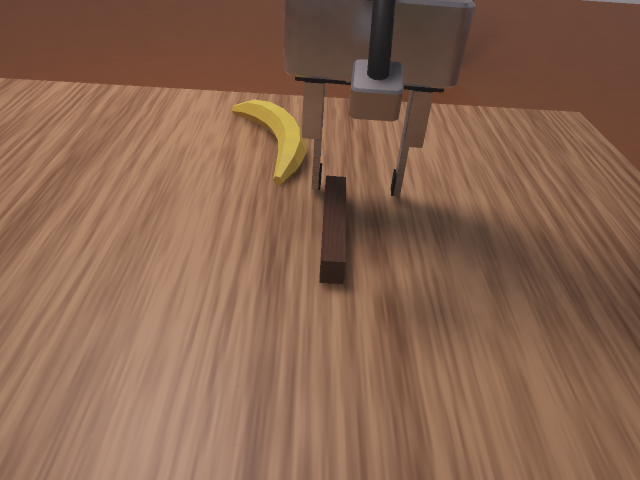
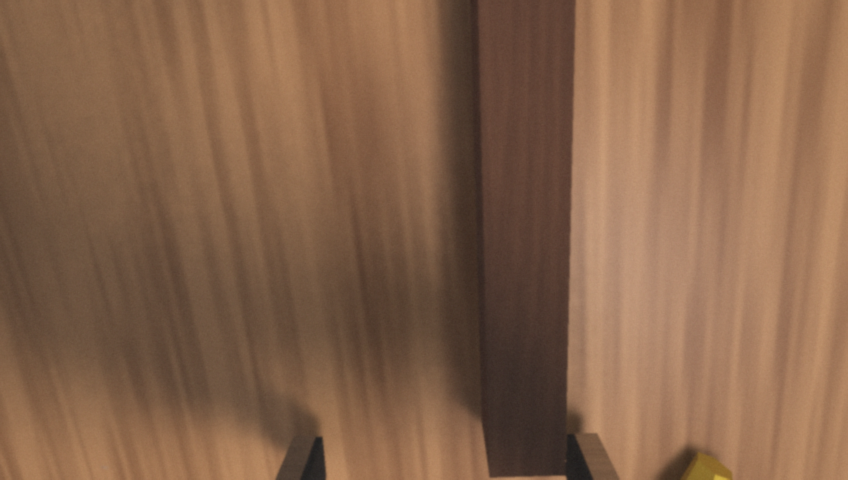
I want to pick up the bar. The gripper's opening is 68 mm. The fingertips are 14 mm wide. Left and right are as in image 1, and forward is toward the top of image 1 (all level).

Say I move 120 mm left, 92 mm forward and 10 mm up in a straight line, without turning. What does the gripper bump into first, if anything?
The banana
